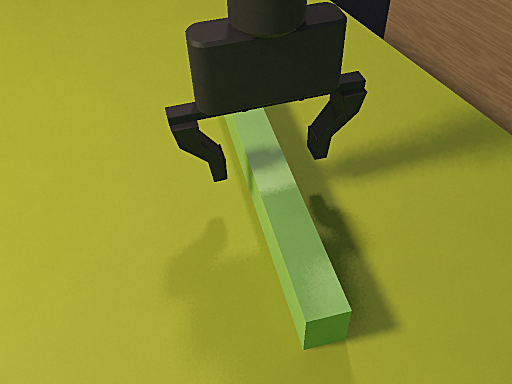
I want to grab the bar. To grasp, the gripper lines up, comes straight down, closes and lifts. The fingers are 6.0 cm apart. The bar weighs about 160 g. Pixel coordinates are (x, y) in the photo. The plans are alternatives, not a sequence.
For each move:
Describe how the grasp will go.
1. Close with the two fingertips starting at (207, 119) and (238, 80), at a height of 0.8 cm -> It slips out as the fingers close.
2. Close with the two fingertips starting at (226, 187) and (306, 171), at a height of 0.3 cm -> It's held firmly, and lifts cleanly.
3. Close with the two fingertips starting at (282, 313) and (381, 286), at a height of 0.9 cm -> It's held firmly, and lifts cleanly.
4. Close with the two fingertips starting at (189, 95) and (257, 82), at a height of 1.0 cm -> It's held firmly, and lifts cleanly.
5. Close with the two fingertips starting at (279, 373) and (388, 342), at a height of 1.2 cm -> The fingers miss it, and close on air.
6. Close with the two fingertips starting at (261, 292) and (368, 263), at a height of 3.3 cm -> The fingers miss it, and close on air.
